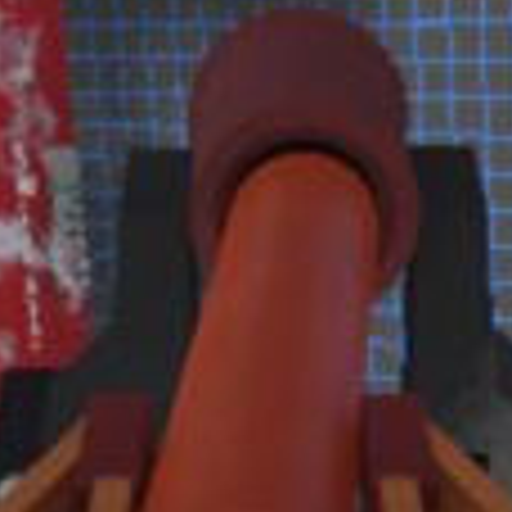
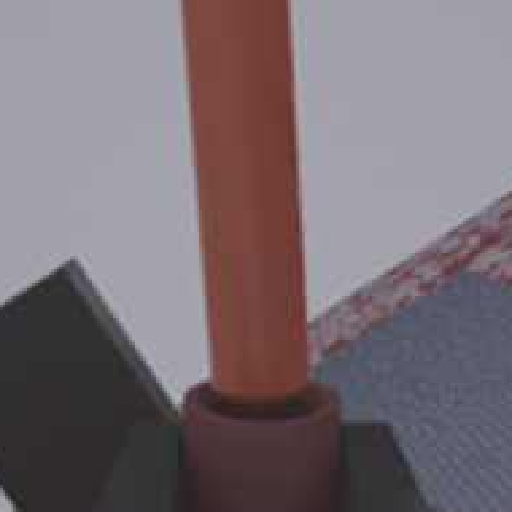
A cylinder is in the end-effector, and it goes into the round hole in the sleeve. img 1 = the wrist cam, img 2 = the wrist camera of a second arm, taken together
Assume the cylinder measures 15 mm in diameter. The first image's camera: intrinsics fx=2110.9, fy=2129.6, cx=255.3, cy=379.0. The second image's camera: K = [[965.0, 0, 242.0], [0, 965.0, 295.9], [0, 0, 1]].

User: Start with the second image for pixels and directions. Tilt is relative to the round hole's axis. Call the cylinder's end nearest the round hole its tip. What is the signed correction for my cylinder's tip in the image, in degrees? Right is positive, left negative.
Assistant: -4°
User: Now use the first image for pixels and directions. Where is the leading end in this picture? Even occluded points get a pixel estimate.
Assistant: [305, 219]
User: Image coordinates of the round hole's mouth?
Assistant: [304, 216]
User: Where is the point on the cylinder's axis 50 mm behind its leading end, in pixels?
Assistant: [271, 401]
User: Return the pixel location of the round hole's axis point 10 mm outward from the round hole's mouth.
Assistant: [307, 246]
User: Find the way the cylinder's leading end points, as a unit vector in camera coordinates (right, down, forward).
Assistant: [0.08, -0.36, 0.93]
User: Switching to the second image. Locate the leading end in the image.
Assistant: [261, 392]
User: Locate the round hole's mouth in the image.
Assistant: [261, 398]
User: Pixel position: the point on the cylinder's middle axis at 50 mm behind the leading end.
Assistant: [238, 50]
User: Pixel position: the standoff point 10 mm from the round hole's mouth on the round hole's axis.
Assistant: [262, 334]
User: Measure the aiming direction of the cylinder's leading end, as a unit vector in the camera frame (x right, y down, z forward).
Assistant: [0.07, 0.97, 0.24]
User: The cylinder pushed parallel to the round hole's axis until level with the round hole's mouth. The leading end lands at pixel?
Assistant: [261, 398]
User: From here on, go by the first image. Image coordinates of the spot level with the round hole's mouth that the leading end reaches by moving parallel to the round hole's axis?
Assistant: [304, 216]
